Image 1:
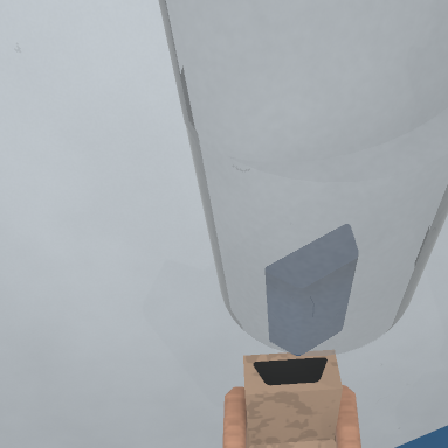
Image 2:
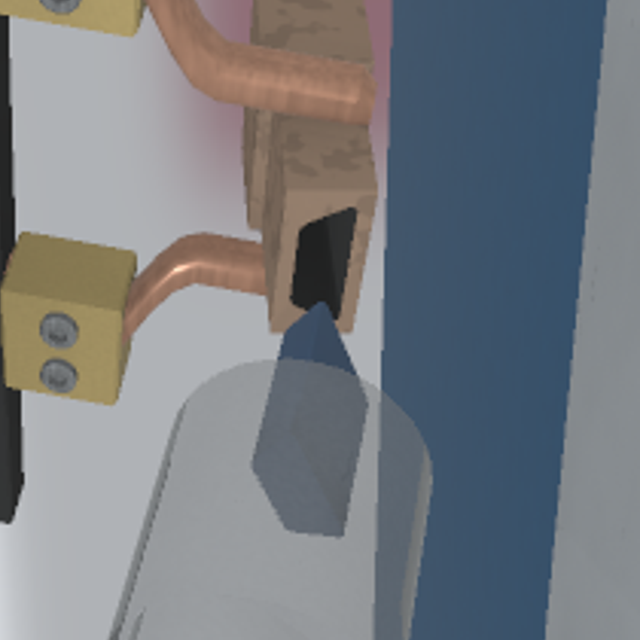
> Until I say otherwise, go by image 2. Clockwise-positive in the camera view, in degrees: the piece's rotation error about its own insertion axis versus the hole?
-29°
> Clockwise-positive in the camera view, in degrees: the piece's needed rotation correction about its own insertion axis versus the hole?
29°
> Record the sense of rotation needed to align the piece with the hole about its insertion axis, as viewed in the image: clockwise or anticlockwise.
clockwise
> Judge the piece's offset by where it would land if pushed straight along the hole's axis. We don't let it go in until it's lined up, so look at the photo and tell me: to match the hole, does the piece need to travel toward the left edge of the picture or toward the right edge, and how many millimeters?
Toward the right edge, 0.9 mm
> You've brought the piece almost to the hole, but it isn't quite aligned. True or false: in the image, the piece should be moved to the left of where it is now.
False
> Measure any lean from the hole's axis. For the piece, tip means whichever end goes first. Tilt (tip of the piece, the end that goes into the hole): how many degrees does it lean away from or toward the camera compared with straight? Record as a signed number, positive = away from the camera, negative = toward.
5°
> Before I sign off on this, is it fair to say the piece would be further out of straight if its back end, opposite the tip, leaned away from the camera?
No
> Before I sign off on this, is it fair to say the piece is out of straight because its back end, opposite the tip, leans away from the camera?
No
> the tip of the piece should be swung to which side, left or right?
left
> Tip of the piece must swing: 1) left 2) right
1
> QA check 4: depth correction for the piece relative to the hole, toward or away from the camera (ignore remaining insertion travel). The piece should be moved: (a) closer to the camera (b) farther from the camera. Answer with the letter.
a
